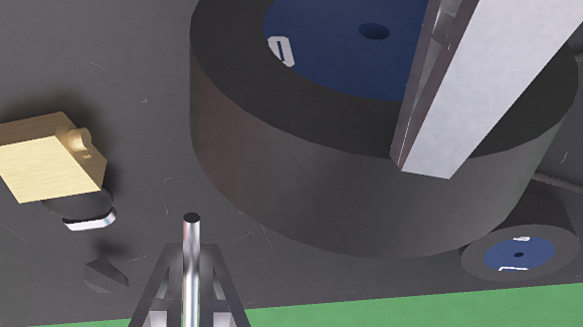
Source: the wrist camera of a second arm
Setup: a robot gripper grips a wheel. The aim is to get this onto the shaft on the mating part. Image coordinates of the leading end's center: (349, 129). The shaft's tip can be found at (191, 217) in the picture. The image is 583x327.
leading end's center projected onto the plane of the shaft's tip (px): (327, 257)
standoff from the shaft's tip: 27.6 mm

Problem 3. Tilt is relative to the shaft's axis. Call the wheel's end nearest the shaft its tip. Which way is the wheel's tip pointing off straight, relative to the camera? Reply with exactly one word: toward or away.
away
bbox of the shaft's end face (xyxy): [183, 212, 200, 223]
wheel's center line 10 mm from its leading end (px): (362, 79)

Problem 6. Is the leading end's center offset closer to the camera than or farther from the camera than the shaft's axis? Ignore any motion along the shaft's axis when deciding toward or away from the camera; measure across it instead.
closer

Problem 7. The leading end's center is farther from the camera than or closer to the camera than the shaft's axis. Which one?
closer
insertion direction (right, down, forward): [-0.01, 0.85, 0.52]
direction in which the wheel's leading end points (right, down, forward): [0.01, 0.73, 0.68]
